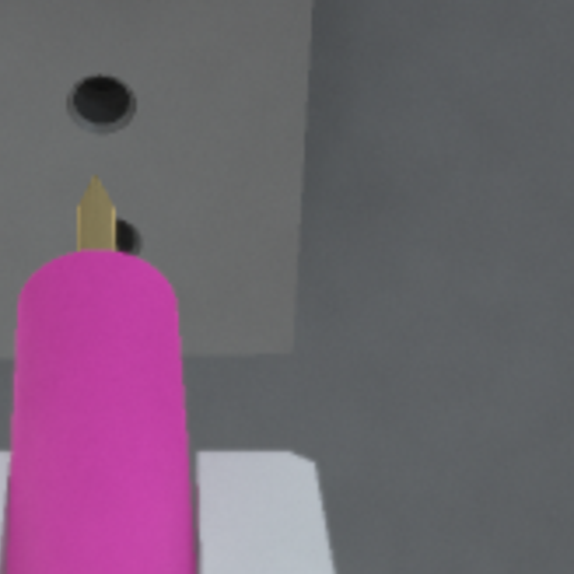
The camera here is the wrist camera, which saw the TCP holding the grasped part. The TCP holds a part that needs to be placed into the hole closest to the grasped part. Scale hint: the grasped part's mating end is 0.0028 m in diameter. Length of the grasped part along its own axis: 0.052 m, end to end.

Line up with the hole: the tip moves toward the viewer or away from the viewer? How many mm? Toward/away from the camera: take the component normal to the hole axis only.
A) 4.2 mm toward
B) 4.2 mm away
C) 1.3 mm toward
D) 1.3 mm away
D
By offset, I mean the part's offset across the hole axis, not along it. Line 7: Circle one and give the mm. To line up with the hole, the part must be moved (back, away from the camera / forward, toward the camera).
Back, away from the camera, 1.3 mm
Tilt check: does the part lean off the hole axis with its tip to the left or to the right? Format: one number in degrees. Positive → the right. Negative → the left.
-2
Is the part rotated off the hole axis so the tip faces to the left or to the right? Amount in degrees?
2 degrees left
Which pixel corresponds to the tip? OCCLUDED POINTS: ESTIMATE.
(95, 177)
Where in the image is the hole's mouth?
(101, 104)
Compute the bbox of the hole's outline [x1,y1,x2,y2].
[73, 80, 129, 128]
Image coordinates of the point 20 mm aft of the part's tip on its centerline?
(98, 360)
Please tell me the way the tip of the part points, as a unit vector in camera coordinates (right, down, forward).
[-0.04, -0.72, 0.69]
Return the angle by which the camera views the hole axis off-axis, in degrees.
33
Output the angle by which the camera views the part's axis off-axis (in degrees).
36
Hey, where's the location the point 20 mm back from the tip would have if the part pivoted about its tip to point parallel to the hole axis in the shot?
(86, 360)
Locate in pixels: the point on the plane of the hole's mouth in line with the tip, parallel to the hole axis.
(99, 91)
